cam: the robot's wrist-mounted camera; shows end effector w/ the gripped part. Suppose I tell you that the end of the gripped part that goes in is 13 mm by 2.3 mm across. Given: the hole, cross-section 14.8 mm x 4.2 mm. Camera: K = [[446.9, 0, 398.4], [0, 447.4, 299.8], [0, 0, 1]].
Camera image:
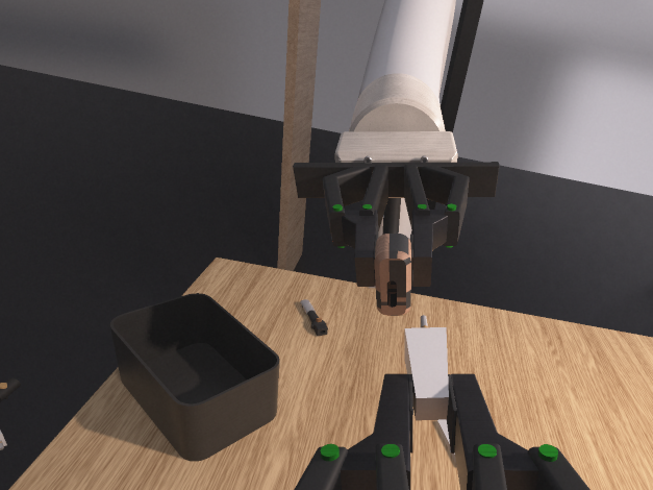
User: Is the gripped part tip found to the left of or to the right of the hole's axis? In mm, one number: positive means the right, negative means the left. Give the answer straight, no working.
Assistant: 13
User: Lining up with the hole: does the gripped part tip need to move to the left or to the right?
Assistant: Left
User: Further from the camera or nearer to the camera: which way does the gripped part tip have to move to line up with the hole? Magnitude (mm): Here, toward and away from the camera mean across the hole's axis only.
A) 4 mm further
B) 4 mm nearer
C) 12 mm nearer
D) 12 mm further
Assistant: A
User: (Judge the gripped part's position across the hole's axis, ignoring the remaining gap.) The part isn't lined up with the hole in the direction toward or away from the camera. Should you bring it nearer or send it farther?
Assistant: Farther
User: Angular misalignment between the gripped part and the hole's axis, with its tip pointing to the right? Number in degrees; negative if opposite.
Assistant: -2
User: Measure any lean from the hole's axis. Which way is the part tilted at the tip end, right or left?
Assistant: Left
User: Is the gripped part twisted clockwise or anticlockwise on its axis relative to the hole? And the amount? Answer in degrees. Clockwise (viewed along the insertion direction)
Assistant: 0°
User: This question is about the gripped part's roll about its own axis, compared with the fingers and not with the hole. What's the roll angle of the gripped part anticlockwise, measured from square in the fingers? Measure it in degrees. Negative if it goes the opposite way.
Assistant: 0
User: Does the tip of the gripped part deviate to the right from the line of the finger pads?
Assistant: No
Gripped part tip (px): (423,327)
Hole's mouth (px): (391,294)
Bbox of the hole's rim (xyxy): [386, 280, 396, 307]
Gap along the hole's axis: 25 mm
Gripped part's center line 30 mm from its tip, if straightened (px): (426,388)
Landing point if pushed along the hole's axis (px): (421,287)
